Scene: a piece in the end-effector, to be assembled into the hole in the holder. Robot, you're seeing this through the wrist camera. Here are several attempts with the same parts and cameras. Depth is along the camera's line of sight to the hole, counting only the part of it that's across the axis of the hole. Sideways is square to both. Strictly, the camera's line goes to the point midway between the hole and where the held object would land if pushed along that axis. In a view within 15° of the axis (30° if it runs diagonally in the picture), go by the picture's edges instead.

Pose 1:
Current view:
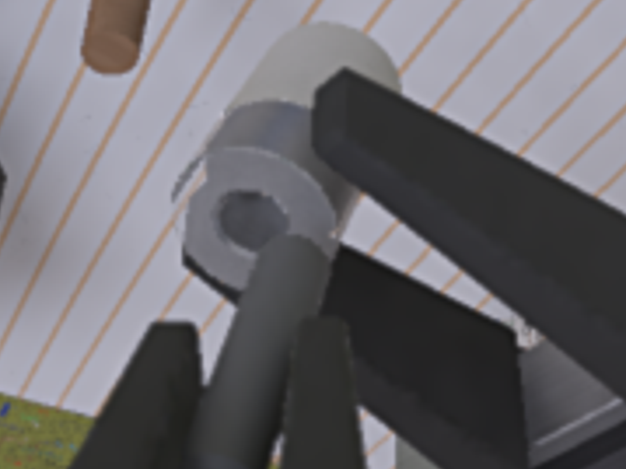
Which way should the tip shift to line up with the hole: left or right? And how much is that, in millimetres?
Left, 8 mm
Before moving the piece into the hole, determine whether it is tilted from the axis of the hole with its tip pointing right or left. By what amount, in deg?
Left, 4°

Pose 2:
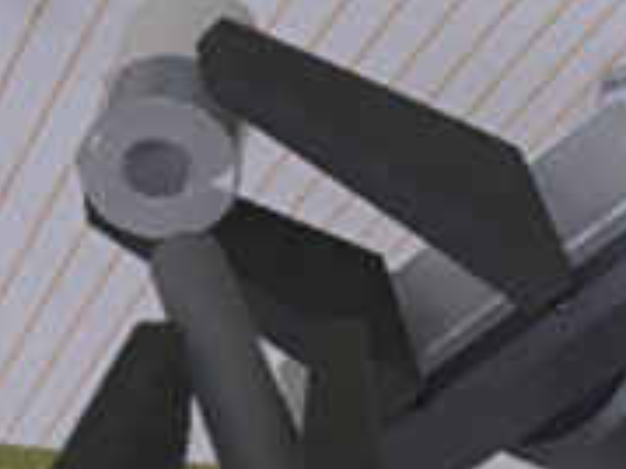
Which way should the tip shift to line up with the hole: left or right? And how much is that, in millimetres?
Left, 6 mm
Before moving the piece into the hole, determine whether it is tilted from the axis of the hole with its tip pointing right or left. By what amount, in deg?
Left, 21°

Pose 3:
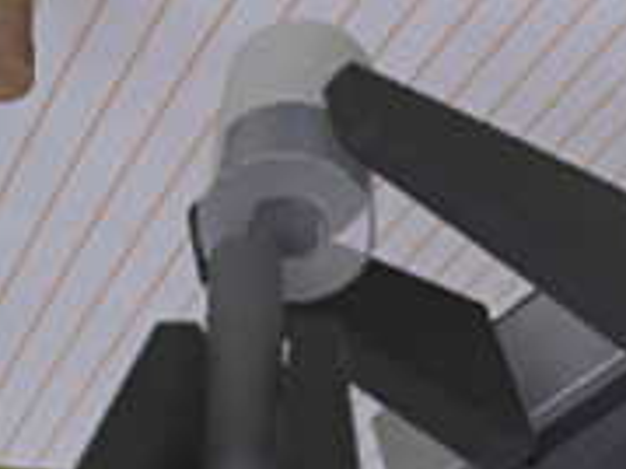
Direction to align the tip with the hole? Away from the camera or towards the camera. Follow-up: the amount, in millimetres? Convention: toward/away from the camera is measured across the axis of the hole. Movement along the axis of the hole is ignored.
Towards, 3 mm
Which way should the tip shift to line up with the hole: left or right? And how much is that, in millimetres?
Right, 5 mm
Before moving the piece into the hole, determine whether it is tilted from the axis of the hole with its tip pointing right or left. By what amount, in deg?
Left, 4°

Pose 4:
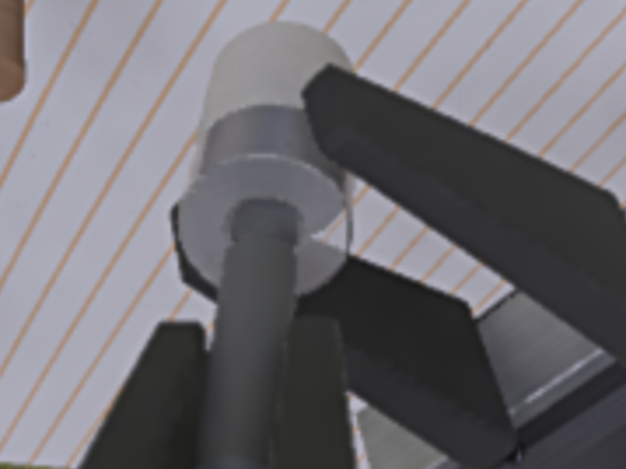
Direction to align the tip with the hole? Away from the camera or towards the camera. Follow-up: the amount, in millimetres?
0 mm
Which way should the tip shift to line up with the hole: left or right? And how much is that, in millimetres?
0 mm
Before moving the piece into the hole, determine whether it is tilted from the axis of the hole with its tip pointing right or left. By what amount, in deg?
0°
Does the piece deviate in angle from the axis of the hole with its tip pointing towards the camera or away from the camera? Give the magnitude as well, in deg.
0°

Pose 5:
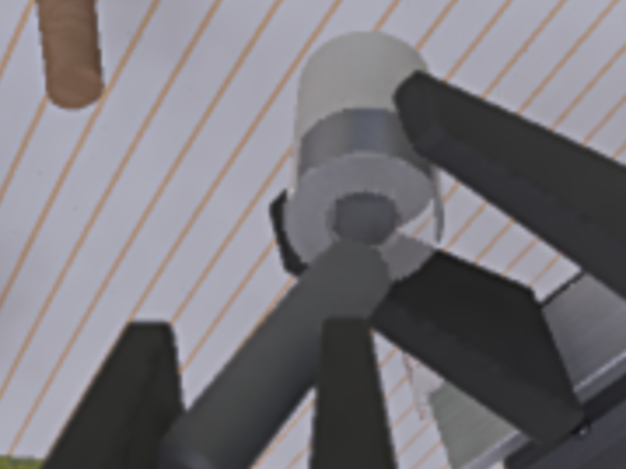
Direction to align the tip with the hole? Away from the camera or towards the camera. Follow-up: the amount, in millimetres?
Away, 10 mm
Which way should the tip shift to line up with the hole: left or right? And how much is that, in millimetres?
0 mm
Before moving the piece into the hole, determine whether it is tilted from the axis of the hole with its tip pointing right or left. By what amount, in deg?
Right, 26°
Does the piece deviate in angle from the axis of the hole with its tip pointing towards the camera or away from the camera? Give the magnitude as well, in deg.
Towards, 2°

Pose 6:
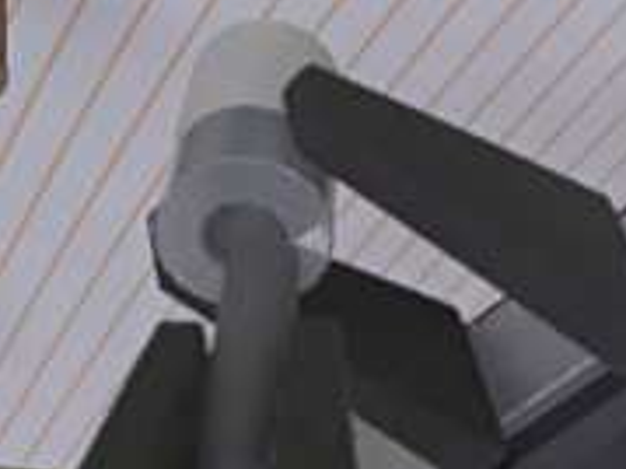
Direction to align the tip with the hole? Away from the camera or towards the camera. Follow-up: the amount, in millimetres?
Towards, 2 mm
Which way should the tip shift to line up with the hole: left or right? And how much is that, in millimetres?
Left, 3 mm
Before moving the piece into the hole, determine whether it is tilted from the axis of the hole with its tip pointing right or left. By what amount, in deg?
Right, 1°
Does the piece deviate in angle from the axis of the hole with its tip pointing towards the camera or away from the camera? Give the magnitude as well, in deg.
0°

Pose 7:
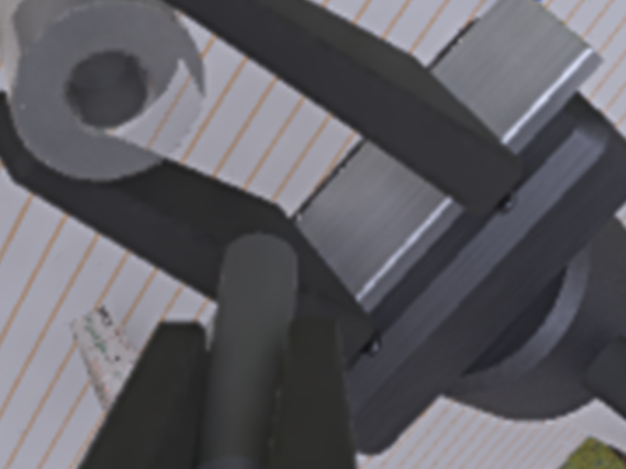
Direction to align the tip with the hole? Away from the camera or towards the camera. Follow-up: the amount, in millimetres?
Towards, 30 mm
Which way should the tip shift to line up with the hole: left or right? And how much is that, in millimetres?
Left, 9 mm
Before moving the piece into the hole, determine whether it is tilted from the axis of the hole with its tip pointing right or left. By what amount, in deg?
Right, 19°

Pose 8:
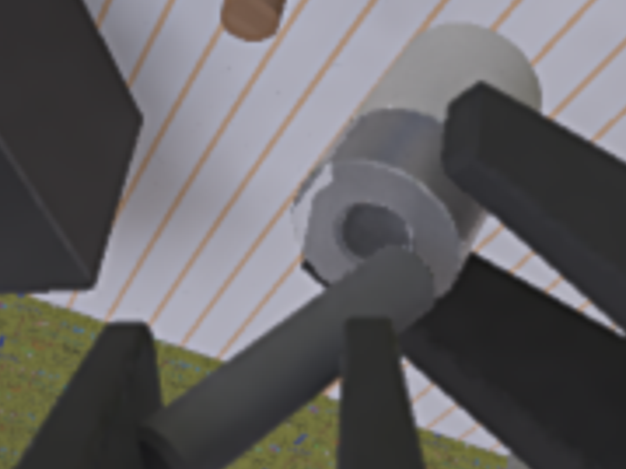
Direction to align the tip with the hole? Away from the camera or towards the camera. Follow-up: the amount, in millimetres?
Away, 4 mm
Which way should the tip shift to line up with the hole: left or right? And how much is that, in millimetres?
Left, 7 mm
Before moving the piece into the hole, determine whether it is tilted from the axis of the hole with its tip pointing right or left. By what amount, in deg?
Right, 19°
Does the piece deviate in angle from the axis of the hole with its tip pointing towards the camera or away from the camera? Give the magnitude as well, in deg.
Towards, 11°
